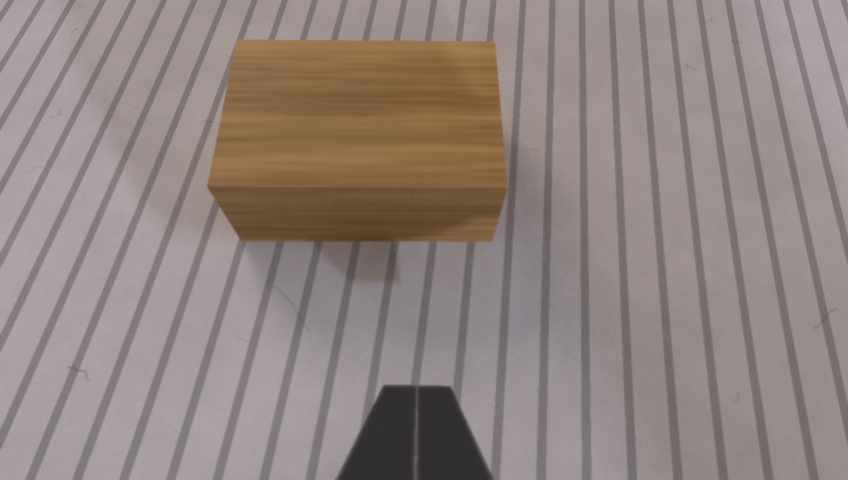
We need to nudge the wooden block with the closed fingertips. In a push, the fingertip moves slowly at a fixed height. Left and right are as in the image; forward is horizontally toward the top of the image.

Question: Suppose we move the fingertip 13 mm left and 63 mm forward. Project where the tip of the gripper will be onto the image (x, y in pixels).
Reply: [364, 139]

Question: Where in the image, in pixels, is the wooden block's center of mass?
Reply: [366, 142]

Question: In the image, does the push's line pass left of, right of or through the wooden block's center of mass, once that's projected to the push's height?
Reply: Through it

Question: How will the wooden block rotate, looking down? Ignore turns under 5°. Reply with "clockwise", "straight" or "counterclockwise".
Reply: straight
